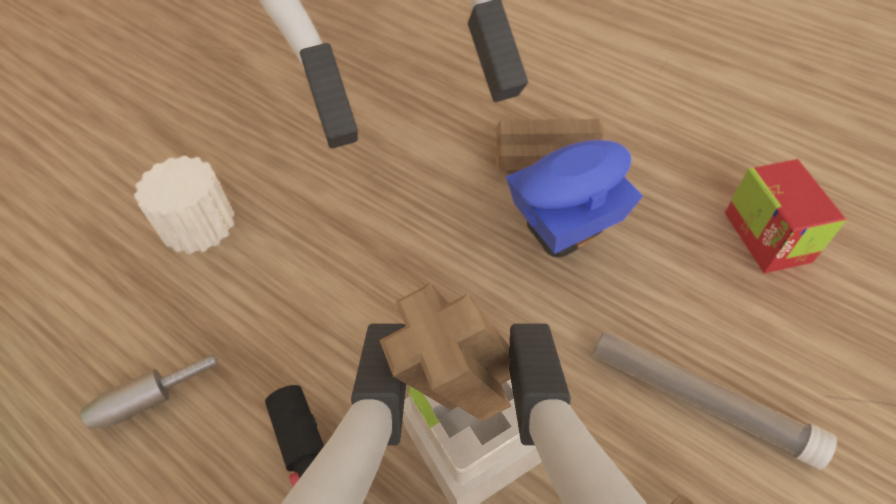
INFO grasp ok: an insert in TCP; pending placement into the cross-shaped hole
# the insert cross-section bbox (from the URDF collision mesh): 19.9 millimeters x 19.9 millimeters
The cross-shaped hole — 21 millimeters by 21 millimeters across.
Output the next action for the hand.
Swing the insert's top 15° right and 12° away from the camera, pivoting on its tip. Twist it 10° counterclockwise, as seen from its top. Shift the insert 0.0015 m left and 0.0023 m towards the camera. Then slide it straight in.
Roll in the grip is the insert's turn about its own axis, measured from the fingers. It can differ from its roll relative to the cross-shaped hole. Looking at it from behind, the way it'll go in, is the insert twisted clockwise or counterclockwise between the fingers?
counterclockwise
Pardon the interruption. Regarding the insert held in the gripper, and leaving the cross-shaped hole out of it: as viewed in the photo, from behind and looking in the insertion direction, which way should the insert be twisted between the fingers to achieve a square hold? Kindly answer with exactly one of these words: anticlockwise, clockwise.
clockwise
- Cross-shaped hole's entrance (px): (474, 402)
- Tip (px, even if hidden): (481, 378)
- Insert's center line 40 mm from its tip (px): (430, 334)
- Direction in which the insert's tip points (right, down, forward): [0.29, 0.39, 0.87]
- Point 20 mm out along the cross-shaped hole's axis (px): (475, 369)
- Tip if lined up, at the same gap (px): (474, 386)
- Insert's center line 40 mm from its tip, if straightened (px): (483, 293)
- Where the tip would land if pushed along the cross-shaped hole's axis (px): (480, 394)
